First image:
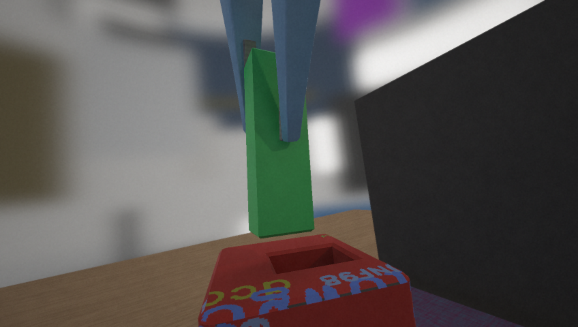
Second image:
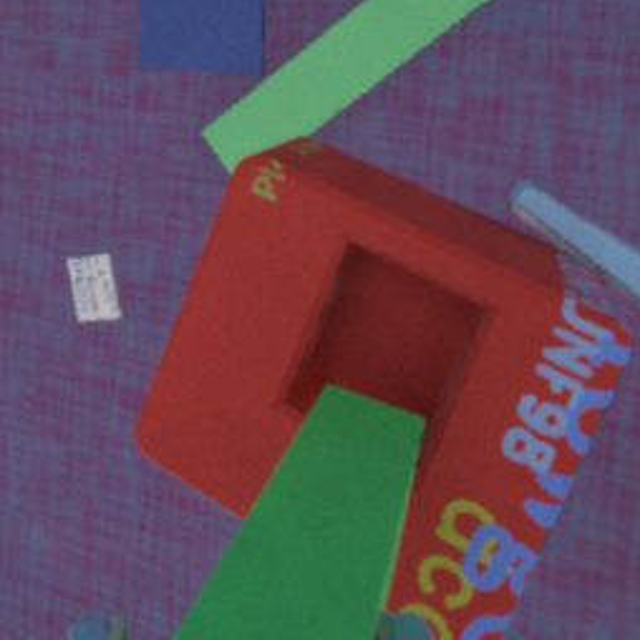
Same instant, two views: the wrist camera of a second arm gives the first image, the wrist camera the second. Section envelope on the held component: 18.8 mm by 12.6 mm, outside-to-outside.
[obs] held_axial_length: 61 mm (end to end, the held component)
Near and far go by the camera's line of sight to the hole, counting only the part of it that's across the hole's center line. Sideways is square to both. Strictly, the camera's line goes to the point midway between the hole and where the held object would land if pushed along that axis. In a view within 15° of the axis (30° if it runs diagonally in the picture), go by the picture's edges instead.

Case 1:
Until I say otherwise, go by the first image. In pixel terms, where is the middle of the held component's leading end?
(280, 232)
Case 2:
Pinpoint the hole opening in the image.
(309, 255)
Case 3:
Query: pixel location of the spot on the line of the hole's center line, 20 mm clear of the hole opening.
(303, 199)
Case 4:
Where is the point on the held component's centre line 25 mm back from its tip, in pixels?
(277, 158)
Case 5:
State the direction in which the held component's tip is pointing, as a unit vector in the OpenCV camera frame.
[0.05, 0.99, -0.12]
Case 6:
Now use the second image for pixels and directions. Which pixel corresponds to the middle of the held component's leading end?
(361, 469)
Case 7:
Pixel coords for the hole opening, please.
(379, 360)
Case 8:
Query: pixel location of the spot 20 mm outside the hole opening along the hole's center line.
(352, 420)
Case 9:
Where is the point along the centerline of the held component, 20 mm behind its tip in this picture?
(329, 553)
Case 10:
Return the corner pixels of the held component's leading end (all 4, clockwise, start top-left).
(333, 390), (417, 420), (390, 551), (308, 516)
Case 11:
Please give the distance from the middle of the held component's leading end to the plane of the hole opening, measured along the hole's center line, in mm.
10
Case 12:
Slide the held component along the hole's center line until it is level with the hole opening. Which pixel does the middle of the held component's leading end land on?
(374, 435)
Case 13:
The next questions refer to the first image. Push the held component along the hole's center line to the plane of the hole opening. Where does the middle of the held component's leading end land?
(283, 263)
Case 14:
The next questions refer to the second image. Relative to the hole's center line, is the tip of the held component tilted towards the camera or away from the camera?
away
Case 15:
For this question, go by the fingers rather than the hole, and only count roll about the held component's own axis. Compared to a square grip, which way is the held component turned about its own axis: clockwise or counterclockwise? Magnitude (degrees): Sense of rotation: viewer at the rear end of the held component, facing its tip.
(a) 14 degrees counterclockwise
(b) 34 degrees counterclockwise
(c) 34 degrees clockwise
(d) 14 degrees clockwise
d
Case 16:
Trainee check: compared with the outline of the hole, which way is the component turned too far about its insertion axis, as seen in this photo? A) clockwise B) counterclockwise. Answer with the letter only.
B
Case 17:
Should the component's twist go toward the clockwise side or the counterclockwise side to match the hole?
clockwise
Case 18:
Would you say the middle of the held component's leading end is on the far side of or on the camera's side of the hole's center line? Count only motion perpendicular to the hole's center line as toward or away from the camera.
far side
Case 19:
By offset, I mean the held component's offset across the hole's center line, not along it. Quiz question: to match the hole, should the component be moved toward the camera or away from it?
Toward it
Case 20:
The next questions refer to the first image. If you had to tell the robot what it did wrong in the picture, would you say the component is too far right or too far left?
I'd say it's too far left.
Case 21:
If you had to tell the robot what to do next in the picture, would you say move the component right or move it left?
I'd say move it right.
